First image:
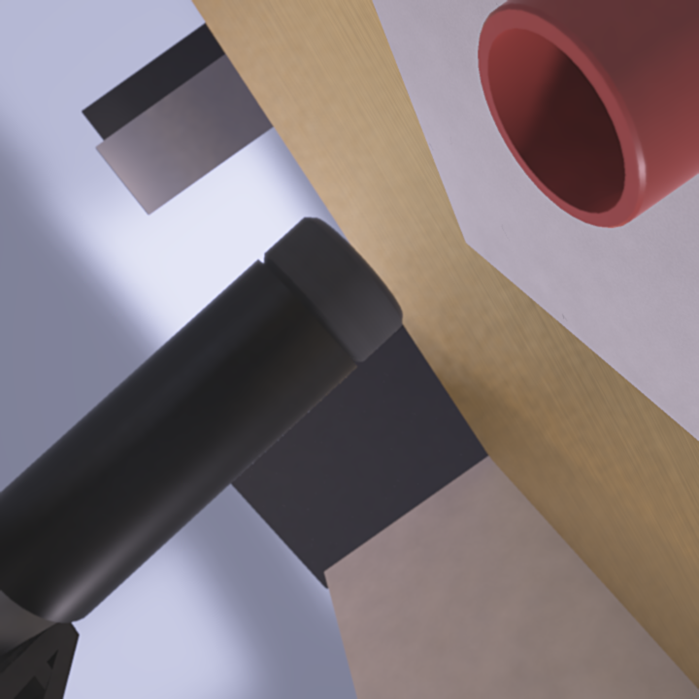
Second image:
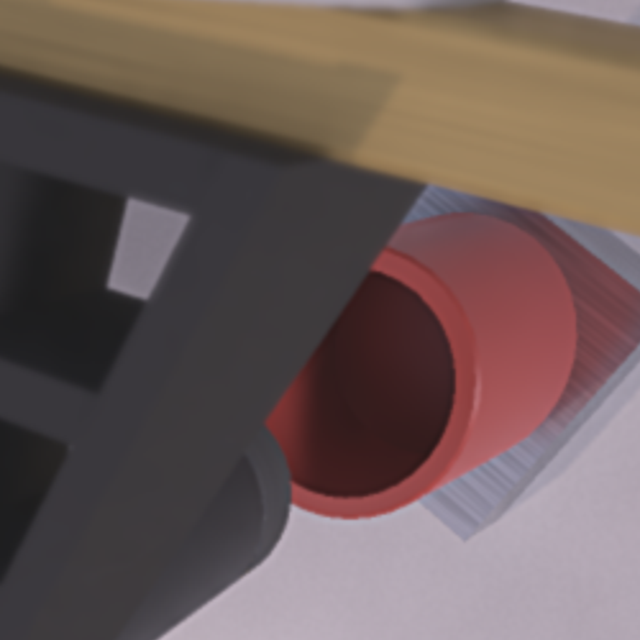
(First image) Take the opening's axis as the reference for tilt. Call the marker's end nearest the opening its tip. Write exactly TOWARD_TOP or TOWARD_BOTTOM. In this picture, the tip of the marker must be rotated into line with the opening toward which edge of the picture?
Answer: TOWARD_BOTTOM

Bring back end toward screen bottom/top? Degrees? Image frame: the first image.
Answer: Toward screen top, 7°

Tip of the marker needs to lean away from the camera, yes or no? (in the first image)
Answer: No

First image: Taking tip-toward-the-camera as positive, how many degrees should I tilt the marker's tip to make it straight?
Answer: 3 degrees

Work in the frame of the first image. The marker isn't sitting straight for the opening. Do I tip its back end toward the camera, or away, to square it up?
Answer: Away

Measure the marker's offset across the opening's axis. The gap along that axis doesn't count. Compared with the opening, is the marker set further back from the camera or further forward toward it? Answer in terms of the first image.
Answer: Further back

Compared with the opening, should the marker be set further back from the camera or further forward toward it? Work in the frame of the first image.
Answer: Further forward
